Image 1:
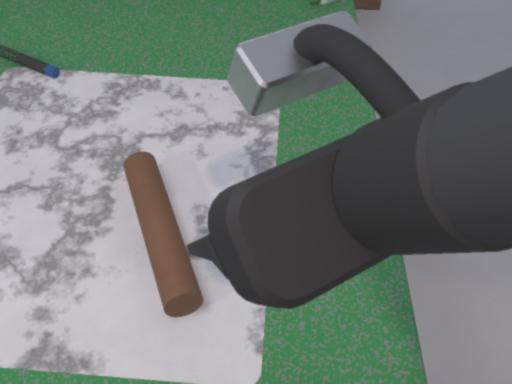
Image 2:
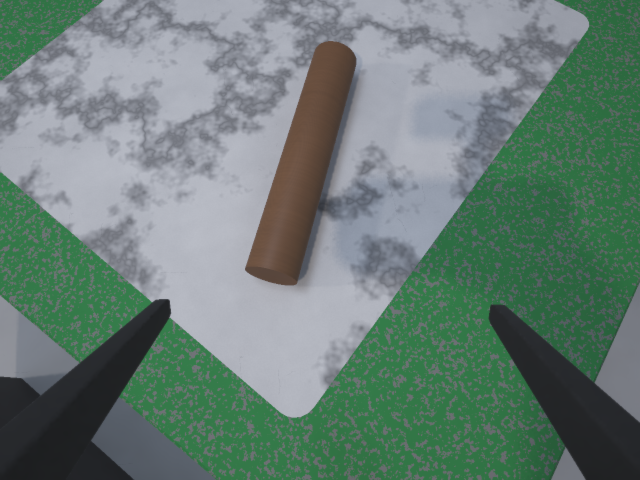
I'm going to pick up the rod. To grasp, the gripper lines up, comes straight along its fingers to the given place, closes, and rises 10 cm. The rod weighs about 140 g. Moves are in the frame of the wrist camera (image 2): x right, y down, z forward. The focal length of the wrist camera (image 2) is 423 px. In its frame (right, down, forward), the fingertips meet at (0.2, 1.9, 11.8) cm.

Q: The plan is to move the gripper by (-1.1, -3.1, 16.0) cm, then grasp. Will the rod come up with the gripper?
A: Yes.

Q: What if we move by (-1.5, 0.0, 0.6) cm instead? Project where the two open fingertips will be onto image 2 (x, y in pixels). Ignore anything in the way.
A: (128, 303) and (431, 308)

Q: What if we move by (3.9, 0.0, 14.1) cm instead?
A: (315, 270) and (461, 272)

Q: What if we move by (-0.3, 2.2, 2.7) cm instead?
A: (190, 357) and (449, 362)

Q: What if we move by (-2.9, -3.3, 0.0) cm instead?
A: (67, 190) and (384, 193)
